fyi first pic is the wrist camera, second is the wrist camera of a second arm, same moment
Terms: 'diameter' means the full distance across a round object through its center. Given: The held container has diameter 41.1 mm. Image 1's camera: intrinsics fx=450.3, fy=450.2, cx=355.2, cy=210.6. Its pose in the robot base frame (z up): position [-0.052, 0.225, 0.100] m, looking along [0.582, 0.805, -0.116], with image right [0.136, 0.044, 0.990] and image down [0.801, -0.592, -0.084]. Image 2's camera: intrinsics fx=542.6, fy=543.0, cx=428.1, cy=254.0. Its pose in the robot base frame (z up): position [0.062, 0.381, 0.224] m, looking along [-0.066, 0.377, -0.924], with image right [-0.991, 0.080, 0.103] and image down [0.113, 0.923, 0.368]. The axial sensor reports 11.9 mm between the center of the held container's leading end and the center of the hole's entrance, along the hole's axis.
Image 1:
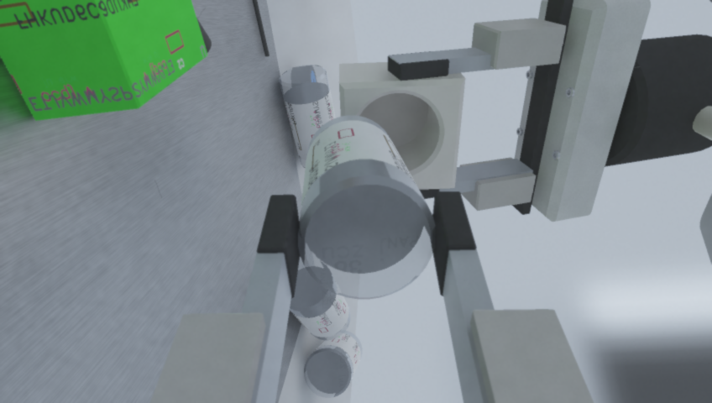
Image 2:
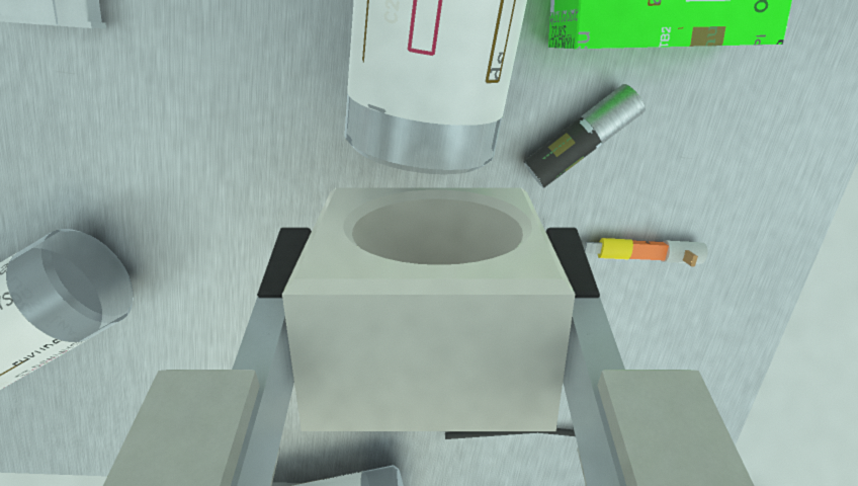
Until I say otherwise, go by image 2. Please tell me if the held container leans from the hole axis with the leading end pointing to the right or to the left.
Left
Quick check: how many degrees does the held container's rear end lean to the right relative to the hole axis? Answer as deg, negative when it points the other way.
8.3
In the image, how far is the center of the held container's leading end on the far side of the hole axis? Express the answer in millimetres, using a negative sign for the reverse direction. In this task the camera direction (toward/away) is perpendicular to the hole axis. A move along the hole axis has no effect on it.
23
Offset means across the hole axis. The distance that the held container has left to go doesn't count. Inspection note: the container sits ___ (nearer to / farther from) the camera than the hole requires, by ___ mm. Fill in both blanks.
Farther from, 23 mm
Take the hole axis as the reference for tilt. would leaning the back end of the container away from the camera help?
yes
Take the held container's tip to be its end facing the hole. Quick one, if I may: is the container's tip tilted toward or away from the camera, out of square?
Away
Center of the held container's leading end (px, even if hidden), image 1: (350, 158)
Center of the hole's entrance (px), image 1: (397, 136)
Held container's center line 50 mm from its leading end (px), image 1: (358, 196)
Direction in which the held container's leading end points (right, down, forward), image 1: [-0.07, -0.39, 0.92]
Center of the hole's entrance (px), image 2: (437, 221)
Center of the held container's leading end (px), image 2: (419, 148)
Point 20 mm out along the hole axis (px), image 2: (438, 141)
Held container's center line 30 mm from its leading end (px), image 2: (435, 33)
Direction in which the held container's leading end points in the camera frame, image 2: [-0.14, 0.86, 0.48]
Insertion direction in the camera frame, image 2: [0.00, 0.89, 0.45]
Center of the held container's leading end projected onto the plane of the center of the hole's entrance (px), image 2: (419, 189)
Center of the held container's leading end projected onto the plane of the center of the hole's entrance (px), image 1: (350, 147)
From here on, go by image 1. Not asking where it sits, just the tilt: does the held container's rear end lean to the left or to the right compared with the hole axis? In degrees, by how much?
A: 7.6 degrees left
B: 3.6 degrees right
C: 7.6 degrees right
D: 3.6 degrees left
B
